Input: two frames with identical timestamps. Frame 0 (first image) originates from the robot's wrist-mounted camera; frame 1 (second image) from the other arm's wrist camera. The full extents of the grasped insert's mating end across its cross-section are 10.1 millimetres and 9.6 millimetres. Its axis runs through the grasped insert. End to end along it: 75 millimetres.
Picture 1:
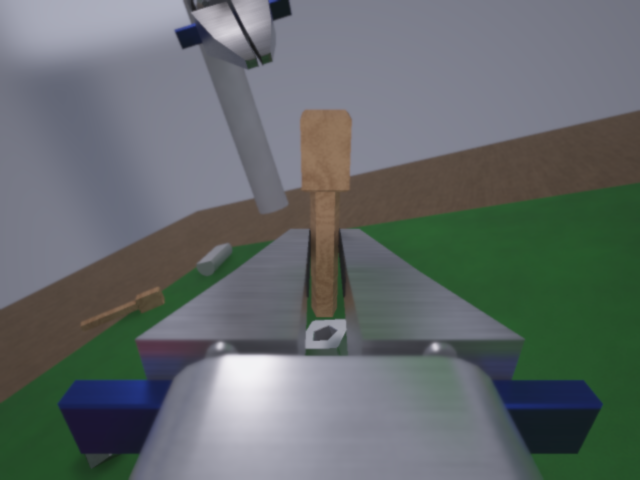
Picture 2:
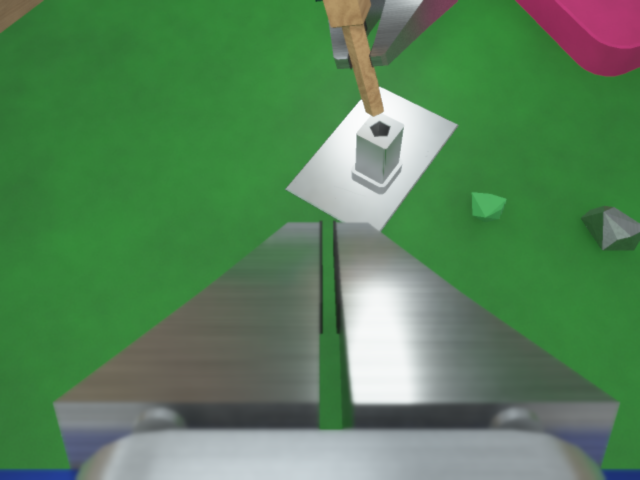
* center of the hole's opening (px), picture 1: (324, 333)
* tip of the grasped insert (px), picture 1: (324, 310)
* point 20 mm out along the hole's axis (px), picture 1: (309, 291)
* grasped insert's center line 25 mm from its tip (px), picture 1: (324, 256)
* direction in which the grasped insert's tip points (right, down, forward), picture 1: [0.00, 0.89, 0.45]
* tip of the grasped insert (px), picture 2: (375, 111)
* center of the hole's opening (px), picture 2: (380, 129)
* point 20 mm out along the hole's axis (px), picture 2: (382, 103)
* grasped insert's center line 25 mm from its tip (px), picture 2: (364, 69)
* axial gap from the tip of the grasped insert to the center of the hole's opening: 11 mm
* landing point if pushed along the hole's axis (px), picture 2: (374, 125)
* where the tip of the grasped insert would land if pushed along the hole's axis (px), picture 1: (332, 334)
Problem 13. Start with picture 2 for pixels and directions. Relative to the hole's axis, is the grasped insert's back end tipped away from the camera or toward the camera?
away
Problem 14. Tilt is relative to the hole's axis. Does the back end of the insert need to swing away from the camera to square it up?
No
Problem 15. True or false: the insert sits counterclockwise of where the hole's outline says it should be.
True.
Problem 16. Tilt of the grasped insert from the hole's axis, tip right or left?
right
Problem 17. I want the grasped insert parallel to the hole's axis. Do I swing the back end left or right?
right
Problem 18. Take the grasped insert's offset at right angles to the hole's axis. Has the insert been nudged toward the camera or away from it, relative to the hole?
Away from it
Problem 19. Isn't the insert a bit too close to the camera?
No
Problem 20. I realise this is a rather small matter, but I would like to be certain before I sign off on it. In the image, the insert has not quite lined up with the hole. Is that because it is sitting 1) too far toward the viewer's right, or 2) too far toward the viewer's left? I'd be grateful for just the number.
2
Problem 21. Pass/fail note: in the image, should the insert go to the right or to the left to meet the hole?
To the right
